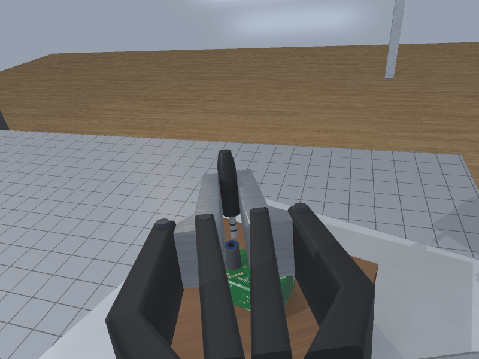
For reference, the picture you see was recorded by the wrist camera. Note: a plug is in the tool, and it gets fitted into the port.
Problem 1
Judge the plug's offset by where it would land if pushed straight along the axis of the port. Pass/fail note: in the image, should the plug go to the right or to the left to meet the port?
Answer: To the left

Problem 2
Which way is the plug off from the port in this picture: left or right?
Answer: right

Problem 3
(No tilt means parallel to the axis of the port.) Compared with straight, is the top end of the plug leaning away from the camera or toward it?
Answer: Away

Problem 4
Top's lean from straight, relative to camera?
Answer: 12° away from the camera.

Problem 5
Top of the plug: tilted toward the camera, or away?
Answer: Away
